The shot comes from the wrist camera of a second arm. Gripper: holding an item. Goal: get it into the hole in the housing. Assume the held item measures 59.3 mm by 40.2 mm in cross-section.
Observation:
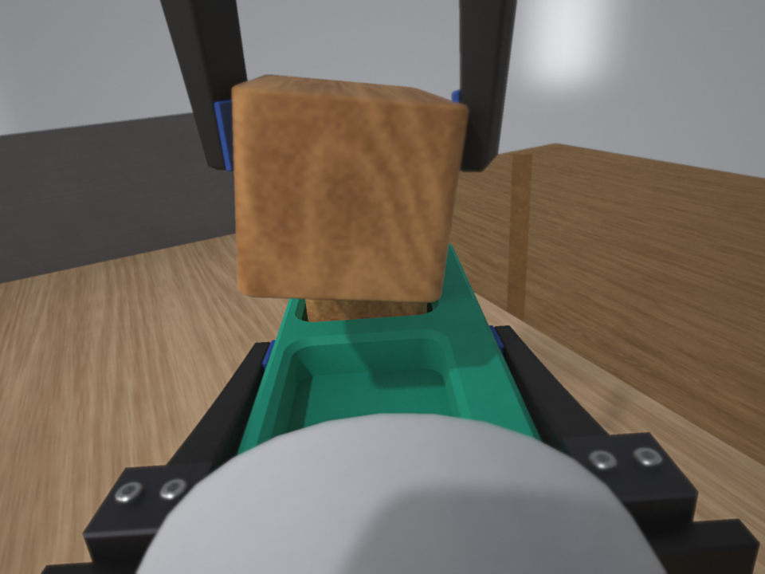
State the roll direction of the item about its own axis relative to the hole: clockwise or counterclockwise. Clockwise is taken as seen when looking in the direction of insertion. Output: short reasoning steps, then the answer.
Across its leading end, its midline runs from (255, 244) to (416, 252)
Matched to the hole, that would run from (256, 242) to (417, 254)
So it's rolled about 5° counterclockwise
So: counterclockwise
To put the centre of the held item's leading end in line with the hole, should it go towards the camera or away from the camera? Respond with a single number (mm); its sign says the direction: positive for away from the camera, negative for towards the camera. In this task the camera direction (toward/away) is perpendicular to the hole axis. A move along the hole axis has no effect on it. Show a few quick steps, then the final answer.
Leading end at (337, 248), hole at (366, 399)
Gap along the axis ≈ 34.3 mm
Pushed straight in, it lands at (350, 368)
Its miss has a component of 32.5 px away from the camera
Scale that way ≈ 2.21 px/mm
Offset = 32.5 / 2.21 = 14.7 mm
So: -14.7
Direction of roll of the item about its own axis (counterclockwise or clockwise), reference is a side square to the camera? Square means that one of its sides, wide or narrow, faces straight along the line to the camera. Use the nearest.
counterclockwise
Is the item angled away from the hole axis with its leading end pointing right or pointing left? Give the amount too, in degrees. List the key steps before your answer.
Leading end at (337, 248)
30 mm back along its center line: (345, 119)
If it were straight, that would be at (324, 119)
The difference has a component of 20.6 px right
At about 4.56 px/mm, that's 20.6 / 4.56 = 4.5 mm
Its back end leans asin(4.5 / 30) = 9° that way, so its leading end points left
So: 9 degrees left
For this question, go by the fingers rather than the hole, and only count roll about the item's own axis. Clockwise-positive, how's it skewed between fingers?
-27°
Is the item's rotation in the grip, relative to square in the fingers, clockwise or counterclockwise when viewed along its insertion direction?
Counterclockwise
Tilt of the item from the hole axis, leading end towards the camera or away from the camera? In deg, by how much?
1 degree away
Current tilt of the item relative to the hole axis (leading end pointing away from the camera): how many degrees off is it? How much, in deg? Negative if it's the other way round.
1
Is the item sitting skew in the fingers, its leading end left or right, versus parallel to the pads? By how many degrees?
8 degrees left
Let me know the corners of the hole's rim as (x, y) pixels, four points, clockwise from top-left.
(293, 341), (439, 331), (482, 492), (248, 508)
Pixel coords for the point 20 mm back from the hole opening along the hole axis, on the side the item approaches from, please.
(359, 327)
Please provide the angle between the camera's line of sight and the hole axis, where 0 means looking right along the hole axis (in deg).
54
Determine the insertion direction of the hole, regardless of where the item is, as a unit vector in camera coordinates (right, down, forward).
[0.06, 0.91, 0.40]
